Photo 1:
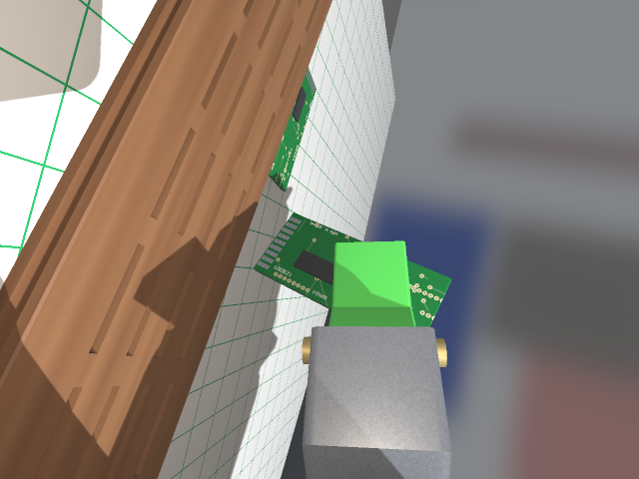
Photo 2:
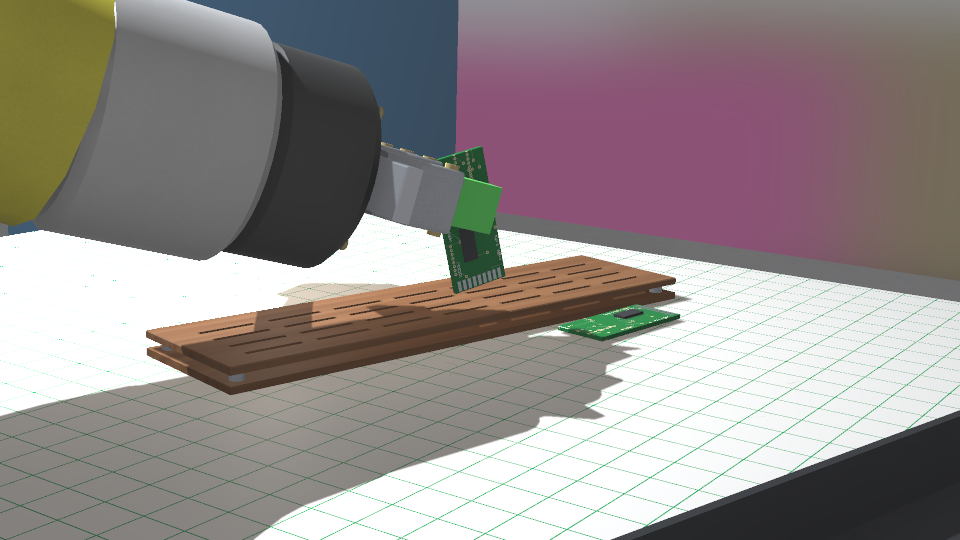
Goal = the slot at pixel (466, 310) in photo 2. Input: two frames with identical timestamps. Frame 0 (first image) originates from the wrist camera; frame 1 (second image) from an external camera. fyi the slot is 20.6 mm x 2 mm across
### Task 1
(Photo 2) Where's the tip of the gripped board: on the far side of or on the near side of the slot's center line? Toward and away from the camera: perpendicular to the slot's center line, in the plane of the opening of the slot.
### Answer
Near side
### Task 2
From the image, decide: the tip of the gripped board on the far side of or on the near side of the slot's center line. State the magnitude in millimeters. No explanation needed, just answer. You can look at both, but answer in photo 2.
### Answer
5.1 mm to the near side
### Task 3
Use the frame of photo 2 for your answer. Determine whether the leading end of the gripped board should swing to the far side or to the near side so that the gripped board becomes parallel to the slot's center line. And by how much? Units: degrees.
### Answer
6° to the near side
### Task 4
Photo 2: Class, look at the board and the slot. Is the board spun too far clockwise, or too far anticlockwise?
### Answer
clockwise
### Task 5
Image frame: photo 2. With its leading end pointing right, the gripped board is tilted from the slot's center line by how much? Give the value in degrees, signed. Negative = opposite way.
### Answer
+11
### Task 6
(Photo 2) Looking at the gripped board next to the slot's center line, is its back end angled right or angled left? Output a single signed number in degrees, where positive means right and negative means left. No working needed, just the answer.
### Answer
-11
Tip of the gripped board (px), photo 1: [274, 240]
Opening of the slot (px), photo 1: [232, 224]
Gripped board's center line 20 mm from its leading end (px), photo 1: [335, 268]
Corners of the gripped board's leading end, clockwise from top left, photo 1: [293, 212], [294, 215], [254, 270], [252, 267]
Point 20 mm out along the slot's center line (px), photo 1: [300, 238]
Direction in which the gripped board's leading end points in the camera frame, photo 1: [-0.84, -0.37, 0.39]
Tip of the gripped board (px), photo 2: [479, 284]
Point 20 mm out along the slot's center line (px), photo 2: [468, 254]
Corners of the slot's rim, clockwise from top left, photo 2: [442, 313], [486, 305], [490, 306], [446, 315]
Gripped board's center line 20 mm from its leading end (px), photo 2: [469, 230]
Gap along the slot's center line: 10.4 mm
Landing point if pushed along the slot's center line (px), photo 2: [479, 314]
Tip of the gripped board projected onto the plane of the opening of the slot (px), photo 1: [242, 233]
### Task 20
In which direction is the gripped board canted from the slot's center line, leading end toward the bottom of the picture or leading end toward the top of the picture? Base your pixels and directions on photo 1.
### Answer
Up
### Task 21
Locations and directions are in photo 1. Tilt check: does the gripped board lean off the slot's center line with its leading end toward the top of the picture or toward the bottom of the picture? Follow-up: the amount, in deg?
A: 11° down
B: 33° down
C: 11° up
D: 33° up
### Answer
C
